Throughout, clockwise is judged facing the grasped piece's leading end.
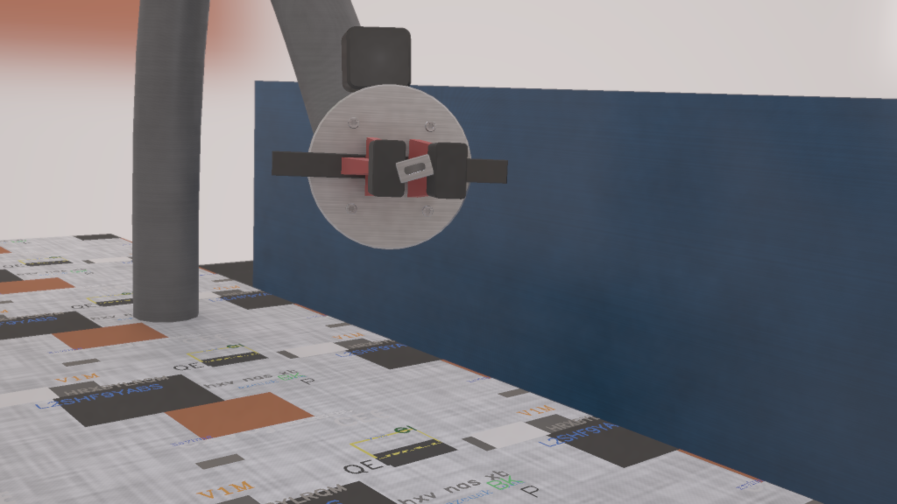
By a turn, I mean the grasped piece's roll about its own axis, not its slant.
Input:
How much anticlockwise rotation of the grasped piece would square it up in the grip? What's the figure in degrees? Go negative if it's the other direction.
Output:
-18
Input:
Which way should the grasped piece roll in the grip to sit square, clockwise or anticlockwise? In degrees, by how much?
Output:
Clockwise, 18 degrees
